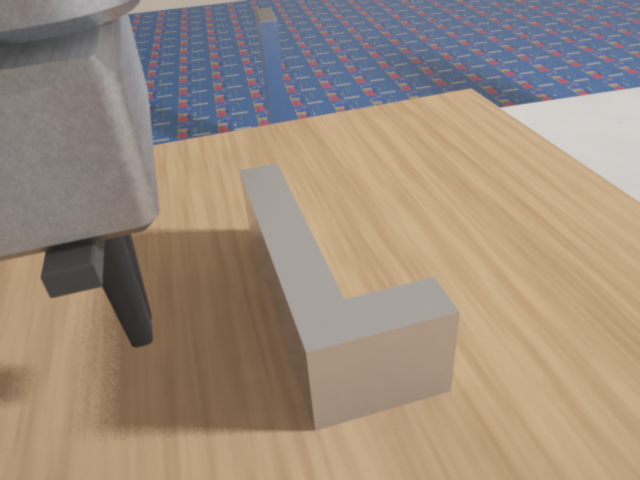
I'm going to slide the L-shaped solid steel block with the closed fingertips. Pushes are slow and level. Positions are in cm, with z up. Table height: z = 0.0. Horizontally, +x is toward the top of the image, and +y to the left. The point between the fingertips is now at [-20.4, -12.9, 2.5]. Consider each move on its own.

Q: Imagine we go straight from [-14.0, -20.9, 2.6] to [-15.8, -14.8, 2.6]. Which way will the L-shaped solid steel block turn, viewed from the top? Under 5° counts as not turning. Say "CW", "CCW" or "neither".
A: CCW

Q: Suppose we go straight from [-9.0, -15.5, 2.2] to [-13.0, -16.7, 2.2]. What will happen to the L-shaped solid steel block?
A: It slides along with almost no turn.

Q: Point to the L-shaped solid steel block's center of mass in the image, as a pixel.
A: [312, 287]

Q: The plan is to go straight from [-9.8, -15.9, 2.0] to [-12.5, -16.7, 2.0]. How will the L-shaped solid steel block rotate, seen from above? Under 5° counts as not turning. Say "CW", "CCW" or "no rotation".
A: no rotation

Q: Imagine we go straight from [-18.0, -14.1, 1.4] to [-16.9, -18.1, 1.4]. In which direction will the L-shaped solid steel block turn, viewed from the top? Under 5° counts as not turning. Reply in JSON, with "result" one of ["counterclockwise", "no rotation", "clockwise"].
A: {"result": "clockwise"}
